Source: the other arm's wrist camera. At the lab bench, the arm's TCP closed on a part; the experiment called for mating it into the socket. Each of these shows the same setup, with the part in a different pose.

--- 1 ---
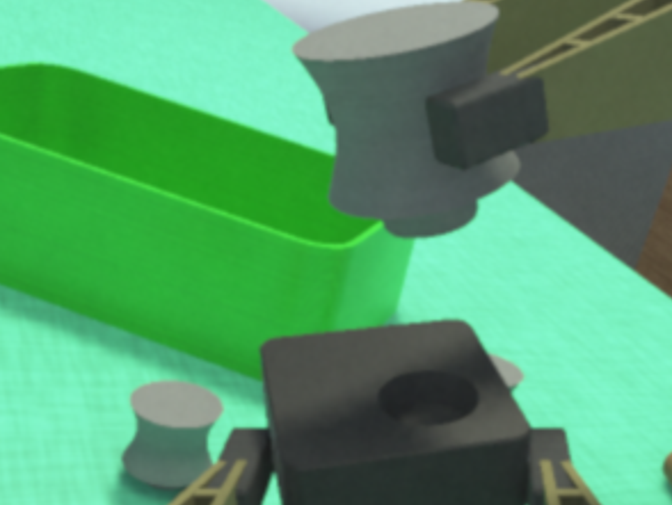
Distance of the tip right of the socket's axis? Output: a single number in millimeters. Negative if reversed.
+0.2
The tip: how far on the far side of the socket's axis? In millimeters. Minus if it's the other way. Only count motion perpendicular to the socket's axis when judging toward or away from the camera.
+3.1
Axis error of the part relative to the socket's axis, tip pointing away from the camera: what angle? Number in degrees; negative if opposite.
+0.9
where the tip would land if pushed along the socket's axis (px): [430, 386]
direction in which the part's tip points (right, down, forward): [0.16, 0.85, 0.50]

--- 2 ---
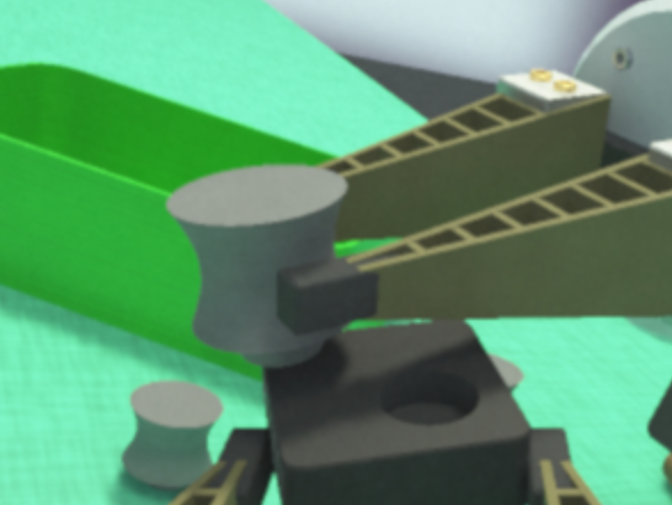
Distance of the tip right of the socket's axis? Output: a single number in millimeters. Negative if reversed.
-23.6
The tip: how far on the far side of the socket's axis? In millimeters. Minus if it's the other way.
+16.7
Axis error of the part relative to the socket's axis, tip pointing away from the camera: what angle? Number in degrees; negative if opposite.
-1.5
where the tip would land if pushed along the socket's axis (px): [282, 350]
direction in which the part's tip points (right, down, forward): [0.05, 0.88, 0.47]

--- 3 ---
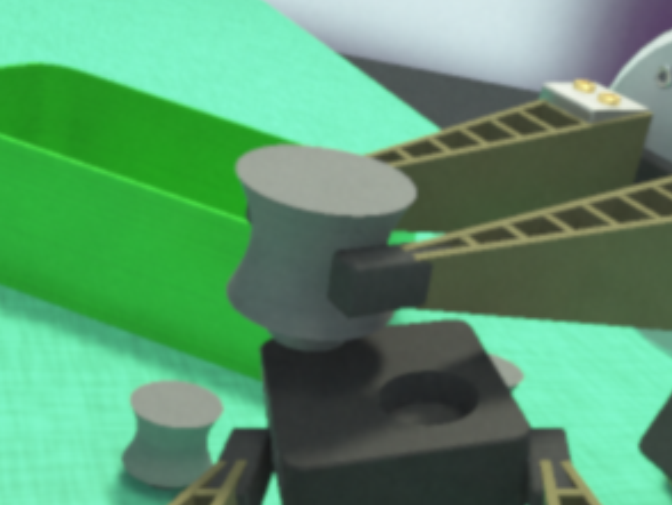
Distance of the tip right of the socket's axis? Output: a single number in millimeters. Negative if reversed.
-19.4
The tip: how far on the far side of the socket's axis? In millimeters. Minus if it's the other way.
+16.5
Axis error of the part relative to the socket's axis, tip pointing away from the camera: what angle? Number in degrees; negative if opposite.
+1.5
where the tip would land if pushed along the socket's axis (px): [308, 349]
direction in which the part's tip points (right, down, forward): [-0.20, 0.85, 0.48]

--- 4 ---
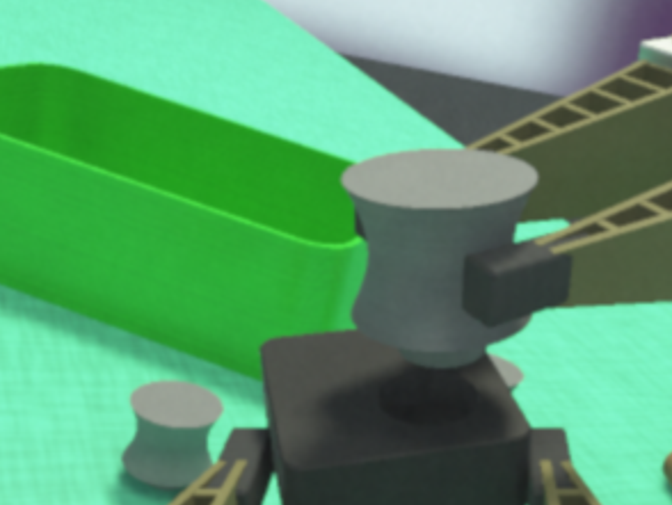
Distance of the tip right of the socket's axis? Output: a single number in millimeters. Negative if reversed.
+2.1
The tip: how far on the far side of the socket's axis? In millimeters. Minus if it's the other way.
+1.5
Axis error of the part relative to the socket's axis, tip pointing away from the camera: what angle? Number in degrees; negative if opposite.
-1.8
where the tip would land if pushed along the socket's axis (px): [441, 391]
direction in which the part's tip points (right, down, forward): [0.00, 0.89, 0.46]
